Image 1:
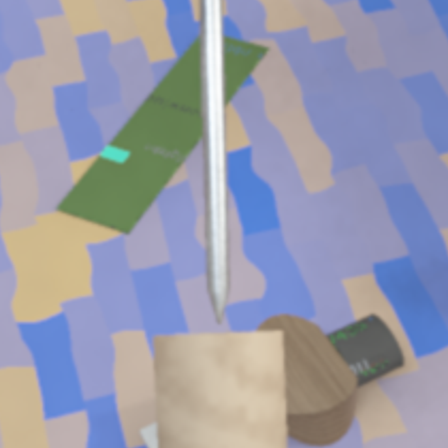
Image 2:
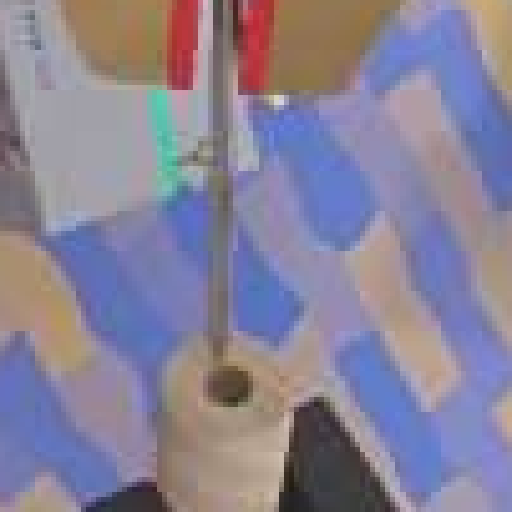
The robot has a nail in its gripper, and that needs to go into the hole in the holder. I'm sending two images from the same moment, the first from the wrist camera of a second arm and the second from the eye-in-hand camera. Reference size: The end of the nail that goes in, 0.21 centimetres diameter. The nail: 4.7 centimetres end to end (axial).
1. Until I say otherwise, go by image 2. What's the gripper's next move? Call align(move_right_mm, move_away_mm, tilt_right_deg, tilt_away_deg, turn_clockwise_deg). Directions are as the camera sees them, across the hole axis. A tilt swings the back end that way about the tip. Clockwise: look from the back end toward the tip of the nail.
align(1.1, -1.4, 3, -5, 0)
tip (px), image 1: x=219, y=323
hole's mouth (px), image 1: x=217, y=333
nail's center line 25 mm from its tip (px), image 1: x=212, y=52
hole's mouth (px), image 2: x=228, y=385
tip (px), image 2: x=218, y=366
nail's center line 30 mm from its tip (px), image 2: x=225, y=85
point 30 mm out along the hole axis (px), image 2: x=258, y=134
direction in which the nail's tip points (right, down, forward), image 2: [0.02, 0.58, 0.81]
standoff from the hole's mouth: 1 mm
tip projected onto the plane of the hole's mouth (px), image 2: x=217, y=371
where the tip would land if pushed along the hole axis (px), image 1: x=219, y=332
